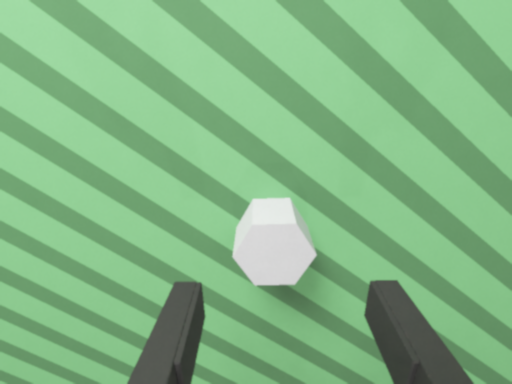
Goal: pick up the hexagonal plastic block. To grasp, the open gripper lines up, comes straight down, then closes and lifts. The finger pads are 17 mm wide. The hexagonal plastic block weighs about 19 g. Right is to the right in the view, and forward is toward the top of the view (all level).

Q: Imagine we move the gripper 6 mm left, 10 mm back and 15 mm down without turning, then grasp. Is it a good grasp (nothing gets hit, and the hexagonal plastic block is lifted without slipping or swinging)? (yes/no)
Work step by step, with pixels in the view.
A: Open fingertips: (197, 291) and (337, 290)
Their height above the table: 28 mm
Way in: clear.
Between the pads: nothing. They close 3 mm short of it.
Answer: no

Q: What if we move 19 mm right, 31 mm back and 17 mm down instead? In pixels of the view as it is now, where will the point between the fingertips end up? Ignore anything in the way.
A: (319, 322)
